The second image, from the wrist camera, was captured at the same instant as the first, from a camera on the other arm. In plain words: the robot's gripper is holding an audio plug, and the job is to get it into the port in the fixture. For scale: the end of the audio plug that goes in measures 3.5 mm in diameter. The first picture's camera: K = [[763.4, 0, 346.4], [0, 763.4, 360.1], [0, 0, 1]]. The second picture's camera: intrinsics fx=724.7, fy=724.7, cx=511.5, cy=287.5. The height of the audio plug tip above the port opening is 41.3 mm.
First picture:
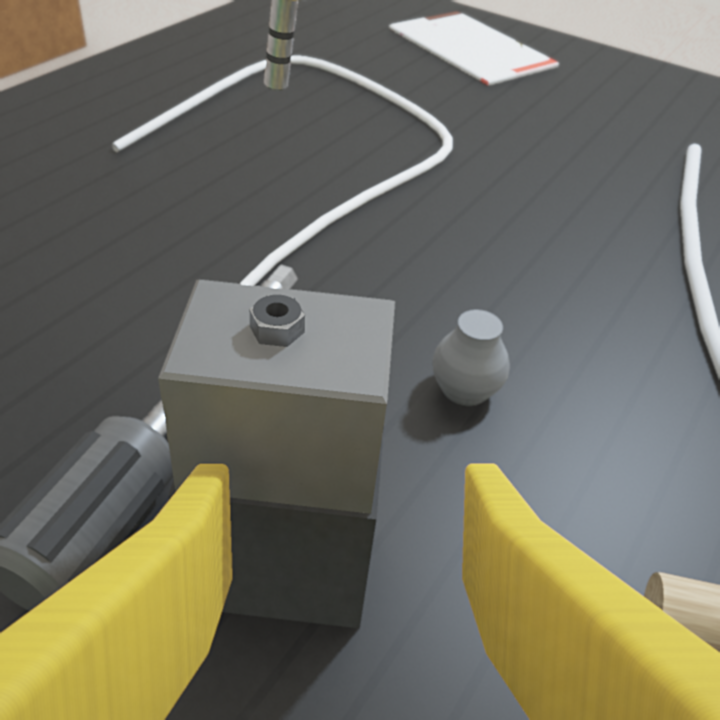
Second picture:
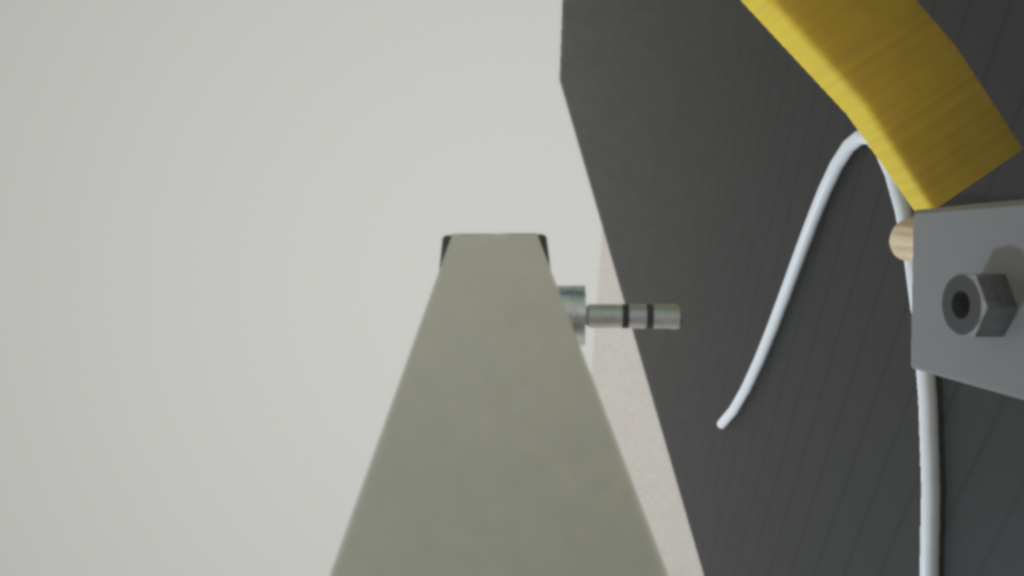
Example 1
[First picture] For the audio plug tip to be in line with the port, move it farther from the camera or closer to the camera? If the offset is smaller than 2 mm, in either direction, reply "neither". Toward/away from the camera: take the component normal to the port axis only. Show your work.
The first picture: tip at (275, 86), port at (277, 309)
The second picture: tip at (682, 316), port at (960, 304)
Let g be the gap along the axis, d the offset away from the first picture's camera, and s the offset to the right in the first picture
s ≈ -0.2 mm
In the first picture it looks 32.5 mm out along the axis: 0.77 g + 0.64 d = 32.5
In the second picture it looks 1.2 mm across the axis (down is positive): 1.0 d + 0.08 s = 1.2
Solving: g = 41.2 mm, d = 1.2 mm
Answer: neither
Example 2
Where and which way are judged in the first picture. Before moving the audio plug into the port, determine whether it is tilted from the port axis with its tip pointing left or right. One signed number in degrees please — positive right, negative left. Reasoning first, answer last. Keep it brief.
Tip at (275, 86)
10 mm back along its center line: (283, 17)
If it were straight, that would be at (275, 16)
The difference has a component of 7.7 px right
At about 7.34 px/mm, that's 7.7 / 7.34 = 1.0 mm
Its back end leans asin(1.0 / 10) = 6° that way, so its tip points left
Answer: -6
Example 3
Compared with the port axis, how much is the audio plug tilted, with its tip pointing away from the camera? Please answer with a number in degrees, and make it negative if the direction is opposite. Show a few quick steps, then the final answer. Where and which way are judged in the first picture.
If it were straight, the audio plug would be seen about 66° from end-on
It's seen about 64° from end-on
Its back end leans 66 - 64 = 2° closer to the camera, so its tip points farther from the camera
Answer: 2
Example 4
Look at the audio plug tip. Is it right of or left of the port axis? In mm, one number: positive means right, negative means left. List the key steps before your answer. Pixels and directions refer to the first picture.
Tip at (275, 86), port at (277, 309)
Gap along the axis ≈ 41.3 mm
Pushed straight in, it lands at (276, 305)
Its miss has a component of 1.0 px left
Scale that way ≈ 5.5 px/mm
Offset = 1.0 / 5.5 = 0.2 mm
Answer: -0.2
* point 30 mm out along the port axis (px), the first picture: (276, 161)
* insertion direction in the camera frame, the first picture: [-0.06, 0.72, 0.69]
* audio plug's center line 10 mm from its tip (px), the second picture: (612, 316)
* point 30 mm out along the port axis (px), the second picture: (758, 307)
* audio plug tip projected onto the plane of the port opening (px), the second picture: (962, 313)
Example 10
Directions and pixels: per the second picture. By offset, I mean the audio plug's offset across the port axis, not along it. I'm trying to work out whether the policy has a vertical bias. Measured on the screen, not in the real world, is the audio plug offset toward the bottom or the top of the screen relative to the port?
Bottom
